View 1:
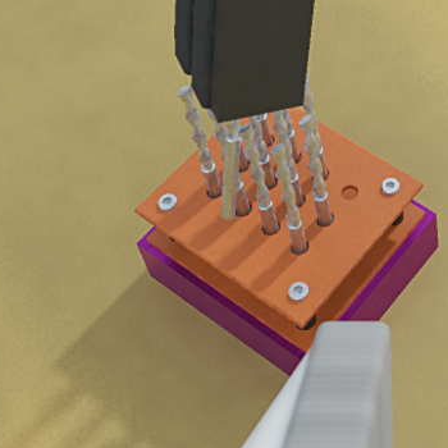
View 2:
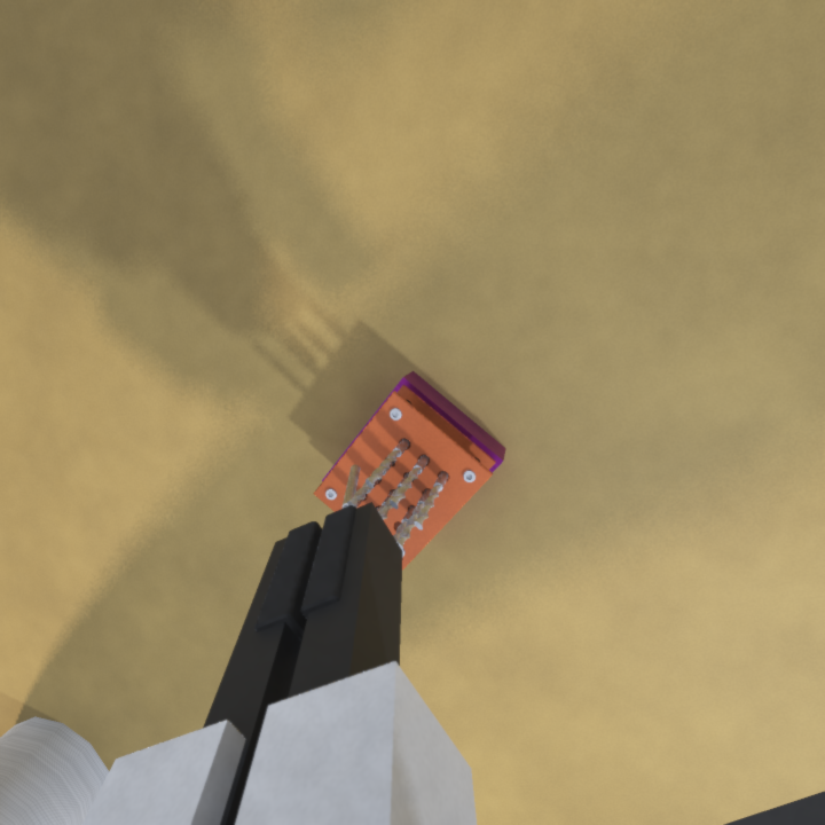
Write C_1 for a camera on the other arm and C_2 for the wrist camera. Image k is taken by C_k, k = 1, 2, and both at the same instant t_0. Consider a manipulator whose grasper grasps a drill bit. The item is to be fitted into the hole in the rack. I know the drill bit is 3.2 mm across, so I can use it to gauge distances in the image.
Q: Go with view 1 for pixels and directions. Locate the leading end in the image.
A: (227, 215)

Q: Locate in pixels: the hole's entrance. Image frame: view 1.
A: (349, 192)

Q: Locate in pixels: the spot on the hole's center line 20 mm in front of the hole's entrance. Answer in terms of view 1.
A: (340, 142)

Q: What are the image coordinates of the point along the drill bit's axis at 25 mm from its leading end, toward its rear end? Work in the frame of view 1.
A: (233, 129)

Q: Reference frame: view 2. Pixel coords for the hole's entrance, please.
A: (398, 526)

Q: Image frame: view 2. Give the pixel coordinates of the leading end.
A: (355, 468)

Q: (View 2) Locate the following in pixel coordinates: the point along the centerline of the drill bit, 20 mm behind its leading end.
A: (348, 502)

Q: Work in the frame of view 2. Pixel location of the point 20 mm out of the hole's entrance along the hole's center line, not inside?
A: (382, 554)

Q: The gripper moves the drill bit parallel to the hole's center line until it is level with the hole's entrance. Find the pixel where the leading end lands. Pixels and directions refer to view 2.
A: (366, 457)

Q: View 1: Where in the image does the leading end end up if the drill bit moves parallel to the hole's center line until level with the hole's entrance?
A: (236, 241)

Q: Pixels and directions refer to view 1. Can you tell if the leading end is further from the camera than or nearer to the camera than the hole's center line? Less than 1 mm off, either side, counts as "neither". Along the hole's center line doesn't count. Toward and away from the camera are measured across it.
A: Nearer

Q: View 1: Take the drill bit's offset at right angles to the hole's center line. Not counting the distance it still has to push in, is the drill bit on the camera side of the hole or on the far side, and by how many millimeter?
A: On the camera side, 5 mm.

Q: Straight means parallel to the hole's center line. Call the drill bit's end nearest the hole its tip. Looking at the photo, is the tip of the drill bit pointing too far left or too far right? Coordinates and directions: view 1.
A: It's pointing too far left.

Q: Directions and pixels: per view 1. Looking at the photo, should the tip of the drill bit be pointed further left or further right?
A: It should be pointed further right.

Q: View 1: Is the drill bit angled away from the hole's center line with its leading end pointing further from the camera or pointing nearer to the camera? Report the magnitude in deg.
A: Nearer, 10°

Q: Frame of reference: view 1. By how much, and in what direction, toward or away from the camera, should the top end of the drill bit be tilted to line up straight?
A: 10° toward the camera
